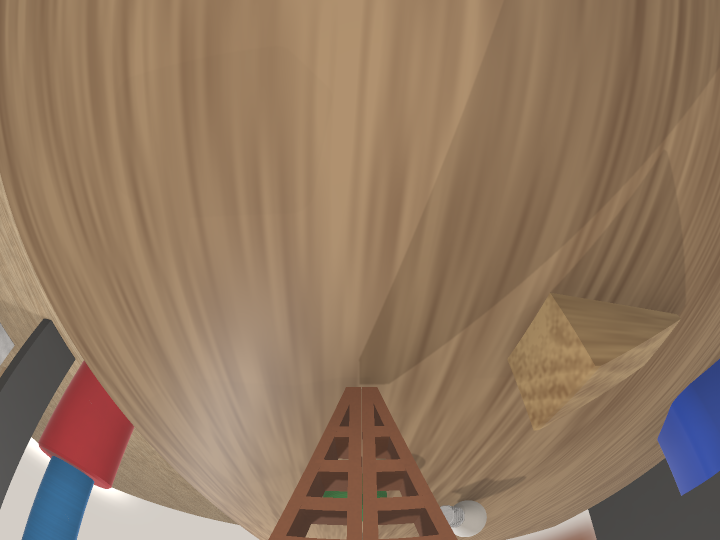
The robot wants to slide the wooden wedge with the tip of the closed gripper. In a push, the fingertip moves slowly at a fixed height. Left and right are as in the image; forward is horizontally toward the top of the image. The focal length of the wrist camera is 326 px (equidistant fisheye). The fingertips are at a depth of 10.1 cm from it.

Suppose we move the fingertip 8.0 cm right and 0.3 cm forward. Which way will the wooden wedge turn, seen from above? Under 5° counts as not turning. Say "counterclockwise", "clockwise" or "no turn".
no turn

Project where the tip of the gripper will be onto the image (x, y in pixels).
(574, 374)
